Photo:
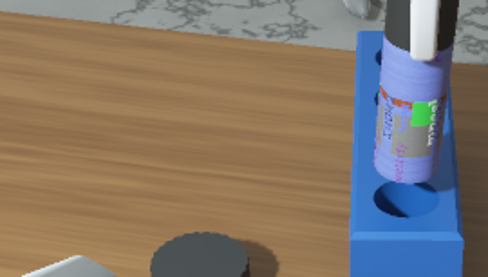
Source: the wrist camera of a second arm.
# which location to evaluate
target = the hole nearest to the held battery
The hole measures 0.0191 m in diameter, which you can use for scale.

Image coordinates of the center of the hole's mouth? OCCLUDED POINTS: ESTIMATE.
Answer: (406, 198)

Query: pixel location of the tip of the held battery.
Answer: (406, 164)

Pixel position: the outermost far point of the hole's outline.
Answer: (406, 179)

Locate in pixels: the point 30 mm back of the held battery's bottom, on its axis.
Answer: (415, 73)

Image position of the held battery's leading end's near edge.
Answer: (405, 184)

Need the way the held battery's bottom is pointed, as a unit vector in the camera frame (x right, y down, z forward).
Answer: [-0.05, 0.76, 0.65]

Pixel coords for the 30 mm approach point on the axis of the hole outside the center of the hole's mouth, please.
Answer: (408, 107)

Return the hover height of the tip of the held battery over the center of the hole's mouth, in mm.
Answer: 11.5 mm

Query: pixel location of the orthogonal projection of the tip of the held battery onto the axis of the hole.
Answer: (407, 164)

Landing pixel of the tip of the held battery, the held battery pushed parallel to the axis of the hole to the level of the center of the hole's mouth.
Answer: (405, 197)

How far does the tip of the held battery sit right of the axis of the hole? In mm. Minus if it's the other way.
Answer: -0.4

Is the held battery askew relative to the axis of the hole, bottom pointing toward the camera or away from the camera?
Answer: Away

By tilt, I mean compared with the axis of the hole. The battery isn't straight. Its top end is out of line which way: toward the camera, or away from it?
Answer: toward

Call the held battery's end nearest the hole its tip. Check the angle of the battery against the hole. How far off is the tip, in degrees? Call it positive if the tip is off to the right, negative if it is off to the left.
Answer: -4°
